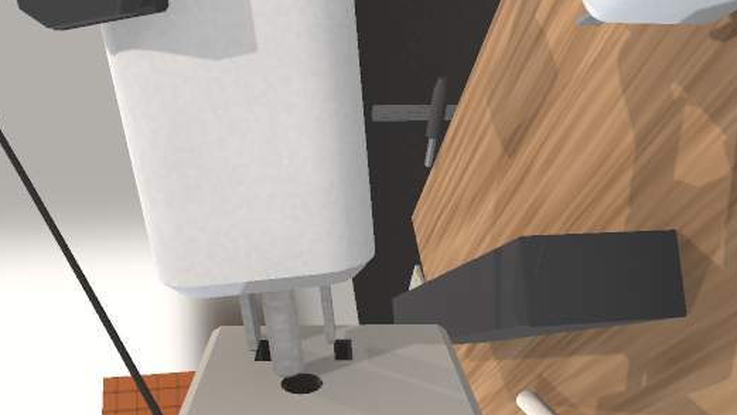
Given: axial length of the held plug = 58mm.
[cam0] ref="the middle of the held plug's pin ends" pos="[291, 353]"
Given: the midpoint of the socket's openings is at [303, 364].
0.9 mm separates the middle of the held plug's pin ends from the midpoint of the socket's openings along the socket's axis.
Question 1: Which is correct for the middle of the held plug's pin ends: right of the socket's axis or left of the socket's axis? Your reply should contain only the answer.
Left
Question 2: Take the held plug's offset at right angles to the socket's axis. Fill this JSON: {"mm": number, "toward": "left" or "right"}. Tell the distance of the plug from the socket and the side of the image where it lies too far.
{"mm": 1.8, "toward": "left"}
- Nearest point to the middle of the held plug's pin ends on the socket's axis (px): [303, 359]
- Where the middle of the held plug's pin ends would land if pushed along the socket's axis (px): [291, 358]
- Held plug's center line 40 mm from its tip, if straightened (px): [282, 85]
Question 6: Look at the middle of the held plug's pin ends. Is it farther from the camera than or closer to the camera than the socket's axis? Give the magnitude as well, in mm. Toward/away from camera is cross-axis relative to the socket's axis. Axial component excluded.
Farther, 2.2 mm
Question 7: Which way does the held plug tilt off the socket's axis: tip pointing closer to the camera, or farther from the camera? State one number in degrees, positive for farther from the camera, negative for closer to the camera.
-1
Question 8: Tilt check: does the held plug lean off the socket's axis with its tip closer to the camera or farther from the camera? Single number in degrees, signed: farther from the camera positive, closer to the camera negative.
-1
